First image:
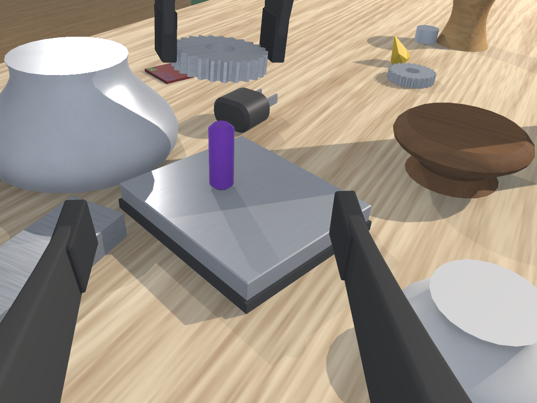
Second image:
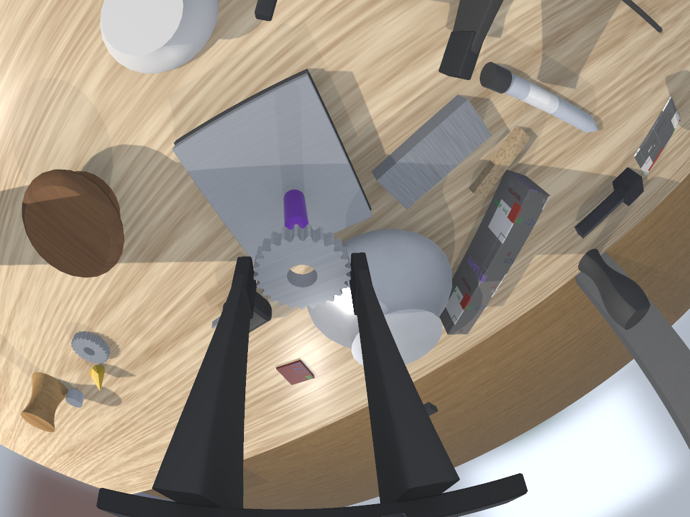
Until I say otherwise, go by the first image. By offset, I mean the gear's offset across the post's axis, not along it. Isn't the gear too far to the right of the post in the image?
No
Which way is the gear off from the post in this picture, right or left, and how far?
Left, 0.7 mm
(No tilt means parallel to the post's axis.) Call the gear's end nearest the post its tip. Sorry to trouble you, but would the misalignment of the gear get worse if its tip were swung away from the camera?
No
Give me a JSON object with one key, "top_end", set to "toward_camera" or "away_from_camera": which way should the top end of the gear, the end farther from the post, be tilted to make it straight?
{"top_end": "toward_camera"}
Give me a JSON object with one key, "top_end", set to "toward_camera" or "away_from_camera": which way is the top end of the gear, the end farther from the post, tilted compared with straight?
{"top_end": "away_from_camera"}
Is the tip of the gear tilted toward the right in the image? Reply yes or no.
no
